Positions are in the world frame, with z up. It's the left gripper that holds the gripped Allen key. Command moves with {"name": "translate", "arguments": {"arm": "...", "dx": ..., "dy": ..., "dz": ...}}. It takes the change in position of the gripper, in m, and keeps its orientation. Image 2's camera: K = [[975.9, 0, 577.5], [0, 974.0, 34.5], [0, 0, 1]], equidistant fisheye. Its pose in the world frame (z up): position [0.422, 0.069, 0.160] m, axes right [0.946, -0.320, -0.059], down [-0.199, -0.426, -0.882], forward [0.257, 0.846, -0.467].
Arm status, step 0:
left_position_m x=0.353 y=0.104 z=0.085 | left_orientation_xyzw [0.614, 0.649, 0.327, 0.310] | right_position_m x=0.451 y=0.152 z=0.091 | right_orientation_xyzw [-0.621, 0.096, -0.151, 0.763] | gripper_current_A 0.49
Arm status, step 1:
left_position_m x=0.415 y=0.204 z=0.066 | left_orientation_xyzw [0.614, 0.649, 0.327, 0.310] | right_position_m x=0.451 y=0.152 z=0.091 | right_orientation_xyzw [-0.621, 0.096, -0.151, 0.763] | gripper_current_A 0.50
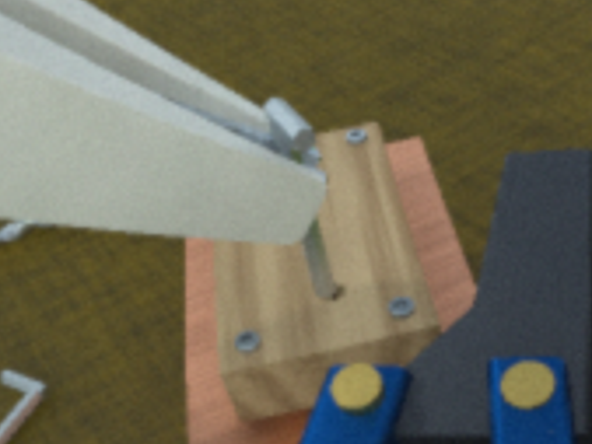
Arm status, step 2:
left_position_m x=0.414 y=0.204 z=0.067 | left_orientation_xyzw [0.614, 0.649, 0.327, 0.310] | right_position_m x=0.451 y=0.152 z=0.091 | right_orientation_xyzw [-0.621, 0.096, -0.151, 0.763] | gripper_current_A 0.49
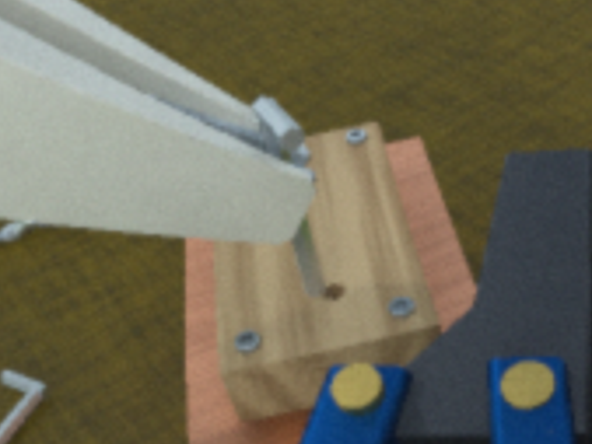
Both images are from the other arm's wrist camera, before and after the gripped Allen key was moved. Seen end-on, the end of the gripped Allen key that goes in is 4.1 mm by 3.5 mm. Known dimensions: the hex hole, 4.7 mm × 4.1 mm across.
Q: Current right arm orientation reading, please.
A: [-0.621, 0.096, -0.151, 0.763]
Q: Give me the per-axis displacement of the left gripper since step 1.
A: x=-0.001 y=0.000 z=0.001
